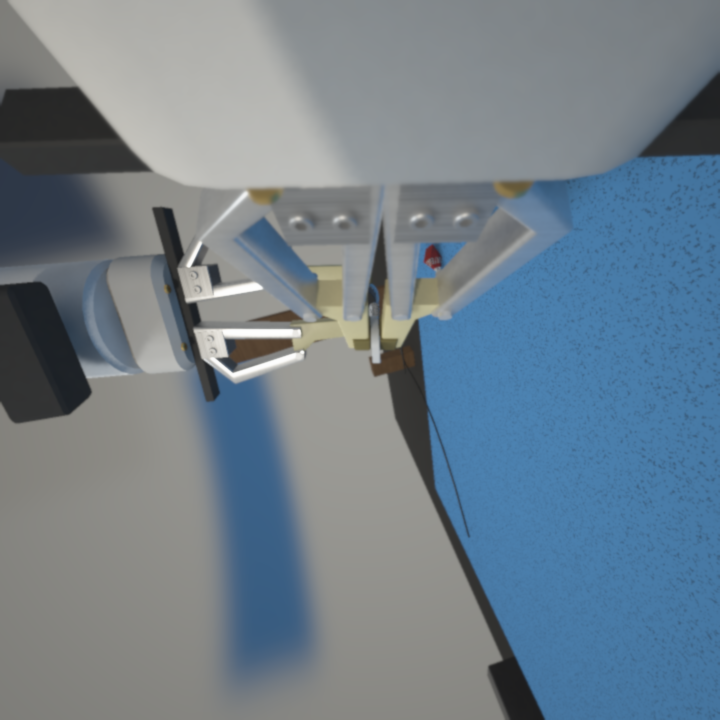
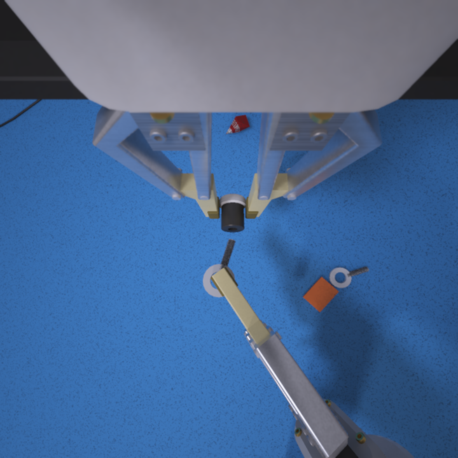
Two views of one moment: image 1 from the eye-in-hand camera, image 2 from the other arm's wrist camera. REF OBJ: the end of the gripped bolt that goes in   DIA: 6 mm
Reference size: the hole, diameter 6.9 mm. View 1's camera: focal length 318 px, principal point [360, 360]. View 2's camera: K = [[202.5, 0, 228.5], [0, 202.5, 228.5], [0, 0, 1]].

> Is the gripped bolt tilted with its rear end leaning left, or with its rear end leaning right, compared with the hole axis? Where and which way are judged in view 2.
Left
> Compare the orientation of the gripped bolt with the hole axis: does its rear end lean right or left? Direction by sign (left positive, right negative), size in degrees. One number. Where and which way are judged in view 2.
+18
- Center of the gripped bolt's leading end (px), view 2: [232, 240]
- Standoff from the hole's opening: 6.3 mm
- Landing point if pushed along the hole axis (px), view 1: [374, 304]
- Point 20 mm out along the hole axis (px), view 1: [359, 313]
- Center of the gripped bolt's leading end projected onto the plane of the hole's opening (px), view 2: [232, 232]
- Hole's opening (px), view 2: [232, 229]
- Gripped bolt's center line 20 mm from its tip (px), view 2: [223, 265]
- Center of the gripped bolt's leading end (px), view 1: [374, 307]
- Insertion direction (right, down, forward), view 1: [0.05, -0.37, 0.93]
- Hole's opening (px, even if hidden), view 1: [361, 304]
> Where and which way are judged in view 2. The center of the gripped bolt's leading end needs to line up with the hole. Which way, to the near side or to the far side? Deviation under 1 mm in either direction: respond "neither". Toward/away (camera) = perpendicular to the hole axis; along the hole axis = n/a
Near side
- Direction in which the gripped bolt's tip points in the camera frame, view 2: [0.31, -0.91, 0.29]
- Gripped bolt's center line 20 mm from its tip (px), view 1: [375, 327]
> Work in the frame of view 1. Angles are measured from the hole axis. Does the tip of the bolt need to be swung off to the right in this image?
Yes.
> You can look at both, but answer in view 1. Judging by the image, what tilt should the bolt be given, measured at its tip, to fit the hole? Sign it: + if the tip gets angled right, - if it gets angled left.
2°
